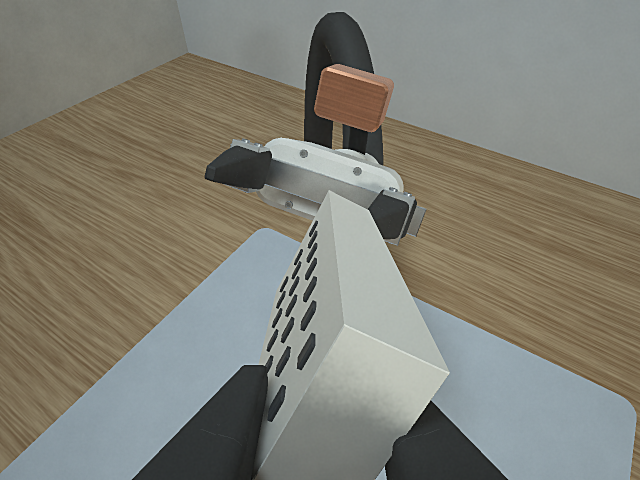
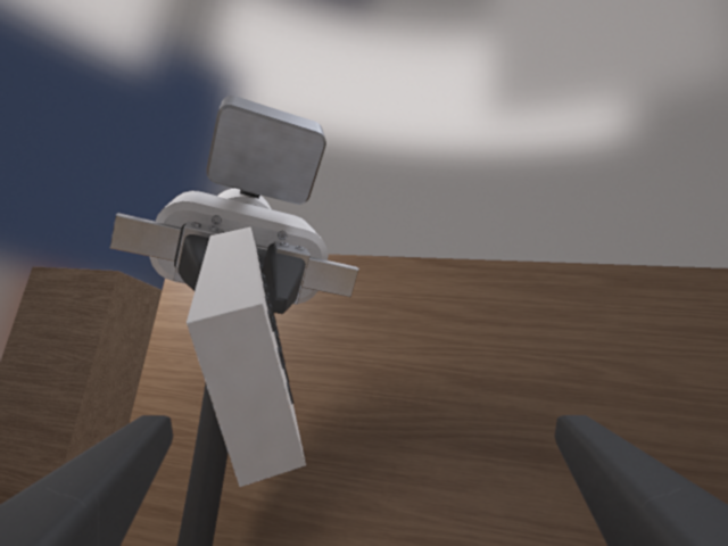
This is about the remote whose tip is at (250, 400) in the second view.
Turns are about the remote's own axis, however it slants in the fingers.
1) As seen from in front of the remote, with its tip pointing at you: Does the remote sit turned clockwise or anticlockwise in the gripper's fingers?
Anticlockwise
